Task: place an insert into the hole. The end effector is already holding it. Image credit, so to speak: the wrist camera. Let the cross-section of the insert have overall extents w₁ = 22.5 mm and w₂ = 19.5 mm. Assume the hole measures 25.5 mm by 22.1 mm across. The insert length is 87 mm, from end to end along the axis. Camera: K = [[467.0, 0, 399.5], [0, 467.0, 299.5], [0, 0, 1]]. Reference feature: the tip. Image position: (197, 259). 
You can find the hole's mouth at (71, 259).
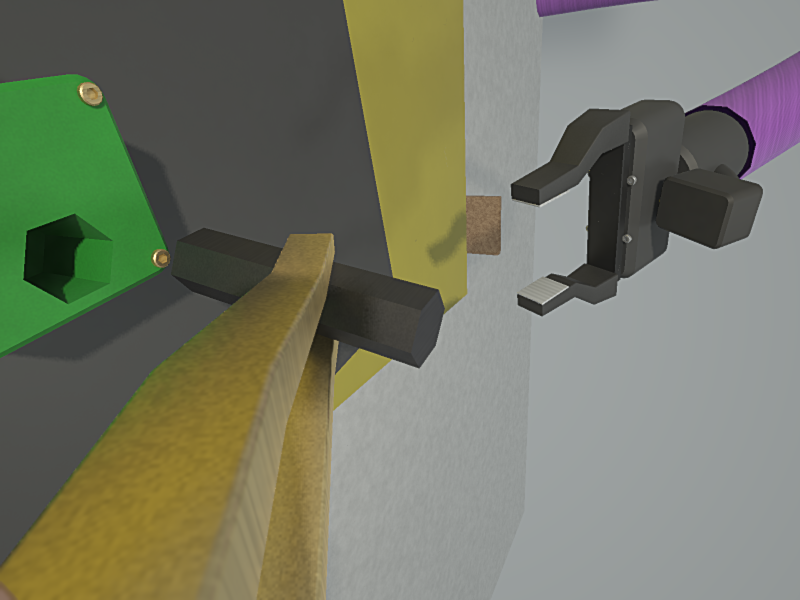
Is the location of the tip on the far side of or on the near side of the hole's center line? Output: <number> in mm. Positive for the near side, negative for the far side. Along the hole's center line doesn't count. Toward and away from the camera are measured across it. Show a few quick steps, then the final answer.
Tip at (197, 259), hole at (71, 259)
Gap along the axis ≈ 4.8 mm
Pushed straight in, it lands at (188, 258)
Its miss has a component of 114.8 px to the far side
Scale that way ≈ 3.11 px/mm
Offset = 114.8 / 3.11 = 36.9 mm
=> -36.9
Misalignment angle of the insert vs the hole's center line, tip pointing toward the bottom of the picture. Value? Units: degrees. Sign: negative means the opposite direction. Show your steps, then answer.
Tip at (197, 259)
50 mm back along its center line: (317, 295)
If it were straight, that would be at (311, 272)
The difference has a component of 22.5 px toward the bottom of the picture
At about 3.35 px/mm, that's 22.5 / 3.35 = 6.7 mm
Its tail end leans asin(6.7 / 50) = 8° that way, so its tip points toward the top of the picture
=> -8
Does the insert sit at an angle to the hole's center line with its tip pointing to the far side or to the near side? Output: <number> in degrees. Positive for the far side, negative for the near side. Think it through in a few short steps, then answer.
If it were straight, the insert would be seen about 38° from end-on
It's seen about 44° from end-on
Its tail end leans 44 - 38 = 6° to the far side, so its tip points to the near side
=> -6
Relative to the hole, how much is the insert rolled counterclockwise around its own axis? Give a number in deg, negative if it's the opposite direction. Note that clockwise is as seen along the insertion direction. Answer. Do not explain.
0
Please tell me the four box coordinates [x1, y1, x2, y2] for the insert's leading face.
[171, 229, 221, 289]
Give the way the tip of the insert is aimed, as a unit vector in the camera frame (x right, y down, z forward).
[-0.89, -0.25, 0.38]
